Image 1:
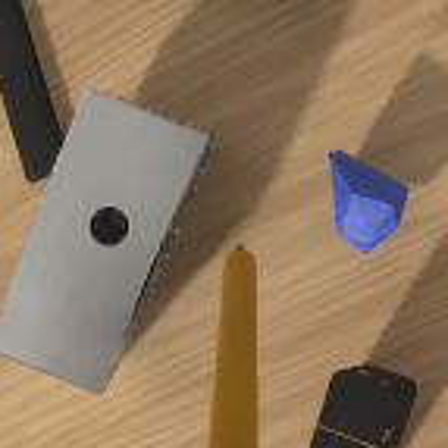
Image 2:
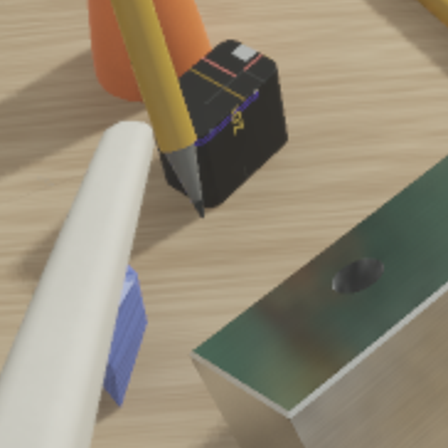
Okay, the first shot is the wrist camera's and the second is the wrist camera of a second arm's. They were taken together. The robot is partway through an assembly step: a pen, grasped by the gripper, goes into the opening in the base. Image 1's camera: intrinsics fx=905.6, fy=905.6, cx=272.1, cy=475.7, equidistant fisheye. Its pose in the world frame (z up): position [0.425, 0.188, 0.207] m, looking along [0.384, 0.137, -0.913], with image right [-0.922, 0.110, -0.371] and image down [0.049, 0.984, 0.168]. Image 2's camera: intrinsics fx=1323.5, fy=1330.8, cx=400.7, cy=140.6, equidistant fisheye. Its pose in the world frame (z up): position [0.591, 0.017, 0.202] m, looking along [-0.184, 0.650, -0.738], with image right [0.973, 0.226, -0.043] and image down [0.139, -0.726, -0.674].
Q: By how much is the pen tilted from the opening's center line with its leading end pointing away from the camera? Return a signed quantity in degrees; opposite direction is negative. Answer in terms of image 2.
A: -8
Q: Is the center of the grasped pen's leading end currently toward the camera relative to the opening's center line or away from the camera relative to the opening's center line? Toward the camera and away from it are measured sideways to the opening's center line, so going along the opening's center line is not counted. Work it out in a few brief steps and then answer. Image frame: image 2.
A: Leading end at (203, 217), opening at (358, 275)
Gap along the axis ≈ 11.0 mm
Pushed straight in, it lands at (225, 262)
Its miss has a component of 68.9 px away from the camera
Scale that way ≈ 2.68 px/mm
Offset = 68.9 / 2.68 = 25.7 mm
So: Away
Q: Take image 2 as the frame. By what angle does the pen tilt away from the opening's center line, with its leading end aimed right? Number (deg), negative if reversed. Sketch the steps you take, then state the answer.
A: Leading end at (203, 217)
30 mm back along its center line: (154, 71)
If it were straight, that would be at (138, 84)
The difference has a component of 19.6 px right
At about 5.42 px/mm, that's 19.6 / 5.42 = 3.6 mm
Its tail end leans asin(3.6 / 30) = 7° that way, so its leading end points left
So: -7
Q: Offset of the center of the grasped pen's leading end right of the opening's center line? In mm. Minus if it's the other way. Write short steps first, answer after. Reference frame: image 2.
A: Leading end at (203, 217), opening at (358, 275)
Gap along the axis ≈ 11.0 mm
Pushed straight in, it lands at (225, 262)
Its miss has a component of 113.7 px left
Scale that way ≈ 5.33 px/mm
Offset = 113.7 / 5.33 = 21.3 mm
So: -21.3
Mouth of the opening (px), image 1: (109, 226)
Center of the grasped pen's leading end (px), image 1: (240, 244)
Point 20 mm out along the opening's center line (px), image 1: (95, 234)
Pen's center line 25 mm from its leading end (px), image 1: (239, 278)
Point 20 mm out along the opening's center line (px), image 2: (317, 184)
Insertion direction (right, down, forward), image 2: [0.33, 0.83, 0.45]
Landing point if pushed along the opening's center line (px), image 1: (241, 239)
